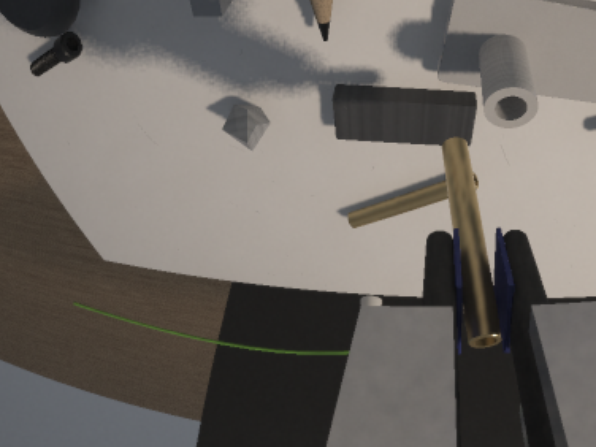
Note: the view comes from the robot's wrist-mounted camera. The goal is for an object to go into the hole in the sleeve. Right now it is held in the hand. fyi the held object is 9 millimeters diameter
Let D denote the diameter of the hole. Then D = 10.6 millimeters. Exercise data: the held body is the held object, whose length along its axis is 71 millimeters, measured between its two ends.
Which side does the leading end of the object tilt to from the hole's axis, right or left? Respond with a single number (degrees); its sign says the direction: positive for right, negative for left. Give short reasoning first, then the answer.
Leading end at (454, 146)
50 mm back along its center line: (474, 274)
If it were straight, that would be at (457, 276)
The difference has a component of 17.8 px right
At about 3.58 px/mm, that's 17.8 / 3.58 = 5.0 mm
Its rear end leans asin(5.0 / 50) = 6° that way, so its leading end points left
Answer: -6

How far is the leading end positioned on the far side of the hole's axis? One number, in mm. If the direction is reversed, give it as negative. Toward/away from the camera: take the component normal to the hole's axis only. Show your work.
Leading end at (454, 146), hole at (511, 108)
Gap along the axis ≈ 0.6 mm
Pushed straight in, it lands at (454, 145)
Its miss has a component of 32.3 px farther from the camera
Scale that way ≈ 2.14 px/mm
Offset = 32.3 / 2.14 = 15.1 mm
Answer: 15.1

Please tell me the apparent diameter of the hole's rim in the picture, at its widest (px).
33

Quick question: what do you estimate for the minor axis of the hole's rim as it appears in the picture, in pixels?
24

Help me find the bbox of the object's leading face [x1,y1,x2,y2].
[441, 137, 467, 155]

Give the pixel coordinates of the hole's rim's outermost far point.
(511, 120)

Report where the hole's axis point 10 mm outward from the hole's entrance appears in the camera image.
(514, 130)

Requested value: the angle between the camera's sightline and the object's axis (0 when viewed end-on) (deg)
47

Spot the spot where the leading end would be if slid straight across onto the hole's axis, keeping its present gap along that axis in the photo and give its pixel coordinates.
(511, 109)
